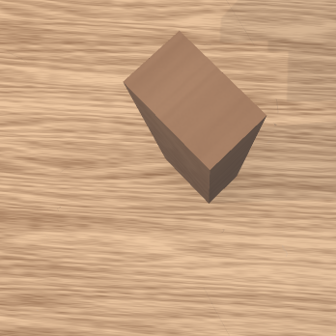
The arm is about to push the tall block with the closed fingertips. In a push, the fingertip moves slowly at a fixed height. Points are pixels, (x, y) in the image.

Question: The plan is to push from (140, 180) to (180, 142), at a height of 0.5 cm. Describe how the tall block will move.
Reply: It slides, and turns clockwise by about 30° (seen from above).
